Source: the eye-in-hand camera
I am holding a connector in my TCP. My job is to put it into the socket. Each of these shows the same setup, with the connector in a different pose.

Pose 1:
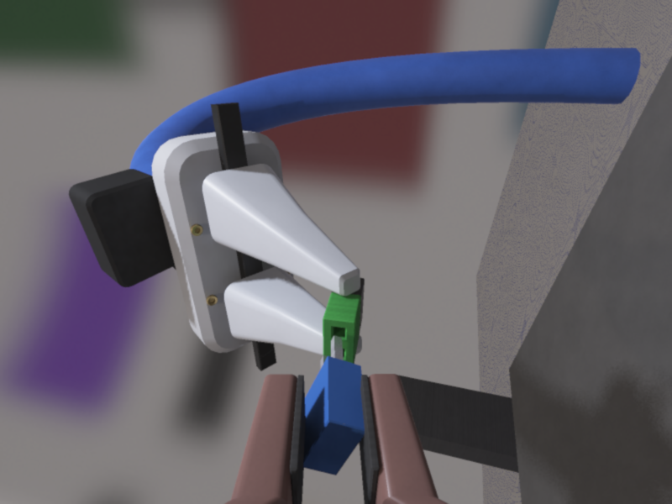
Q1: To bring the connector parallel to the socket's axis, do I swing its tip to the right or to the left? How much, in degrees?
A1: right, 11.0°
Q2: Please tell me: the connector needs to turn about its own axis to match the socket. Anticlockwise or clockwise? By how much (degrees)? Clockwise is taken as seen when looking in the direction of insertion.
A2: anticlockwise, 22.1°
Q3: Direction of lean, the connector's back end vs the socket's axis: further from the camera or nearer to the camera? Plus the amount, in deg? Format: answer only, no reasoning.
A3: nearer, 2.5°
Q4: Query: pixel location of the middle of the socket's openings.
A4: (338, 343)

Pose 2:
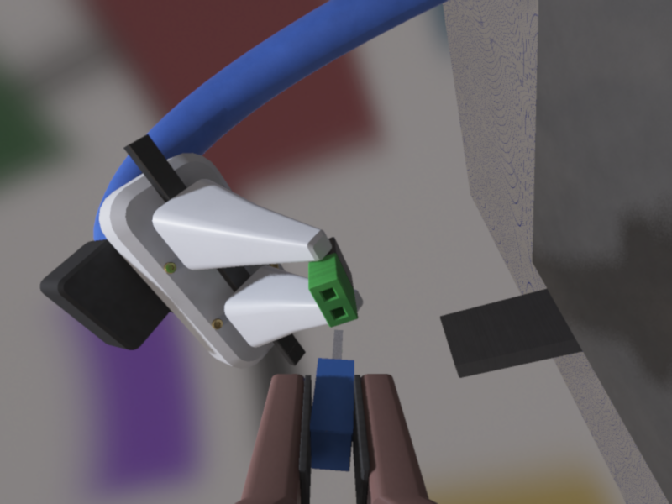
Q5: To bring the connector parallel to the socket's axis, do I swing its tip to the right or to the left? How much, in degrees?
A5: left, 6.7°
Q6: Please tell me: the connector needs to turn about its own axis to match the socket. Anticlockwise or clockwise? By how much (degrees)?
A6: anticlockwise, 22.6°
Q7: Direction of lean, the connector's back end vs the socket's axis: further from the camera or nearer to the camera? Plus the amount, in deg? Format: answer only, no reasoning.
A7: further, 2.8°
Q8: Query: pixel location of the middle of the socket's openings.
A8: (334, 304)

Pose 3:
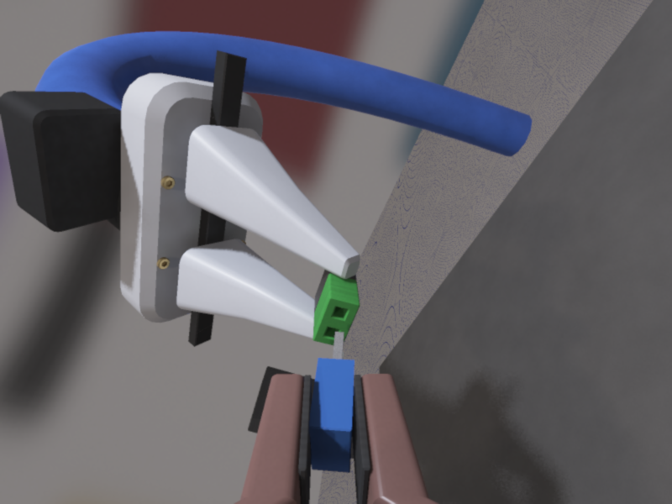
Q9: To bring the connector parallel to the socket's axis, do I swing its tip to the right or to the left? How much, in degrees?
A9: left, 5.7°
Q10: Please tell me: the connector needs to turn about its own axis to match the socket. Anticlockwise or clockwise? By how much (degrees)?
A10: clockwise, 18.3°
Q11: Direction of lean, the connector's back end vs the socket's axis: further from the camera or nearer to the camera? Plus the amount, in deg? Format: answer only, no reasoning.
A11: further, 4.6°
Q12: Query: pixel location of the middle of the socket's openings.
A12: (335, 323)

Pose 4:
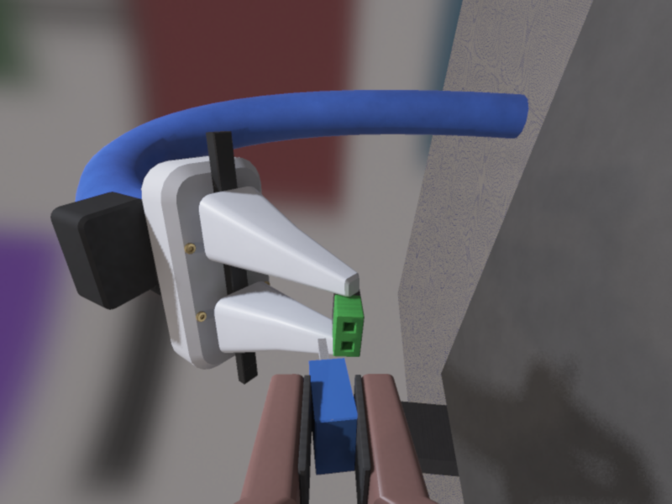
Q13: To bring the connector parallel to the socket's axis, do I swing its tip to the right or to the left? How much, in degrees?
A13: right, 6.2°
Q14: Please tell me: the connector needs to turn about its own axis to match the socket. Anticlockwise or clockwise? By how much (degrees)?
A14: clockwise, 2.9°
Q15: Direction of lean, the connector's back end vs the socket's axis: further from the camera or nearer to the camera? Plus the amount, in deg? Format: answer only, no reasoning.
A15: further, 0.7°
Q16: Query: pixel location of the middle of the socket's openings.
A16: (348, 337)

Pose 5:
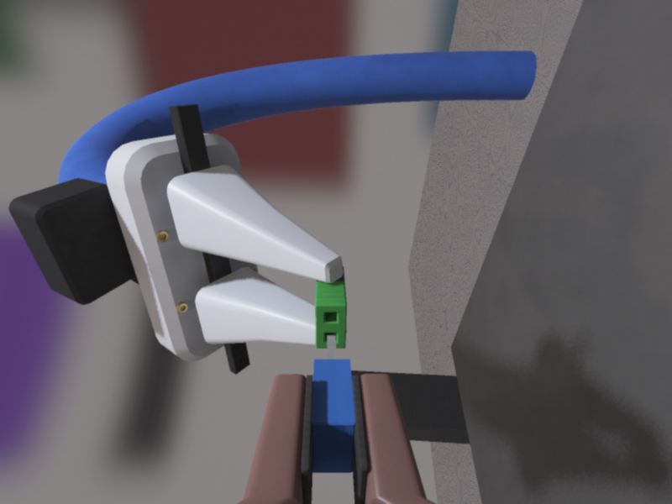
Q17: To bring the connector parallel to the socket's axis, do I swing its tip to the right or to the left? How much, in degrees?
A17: 0.0°
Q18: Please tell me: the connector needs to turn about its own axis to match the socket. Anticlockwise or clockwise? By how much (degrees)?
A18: 0.0°
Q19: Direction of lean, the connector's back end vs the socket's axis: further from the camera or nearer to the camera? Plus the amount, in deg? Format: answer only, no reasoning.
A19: 0.0°
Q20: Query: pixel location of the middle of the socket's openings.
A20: (330, 328)
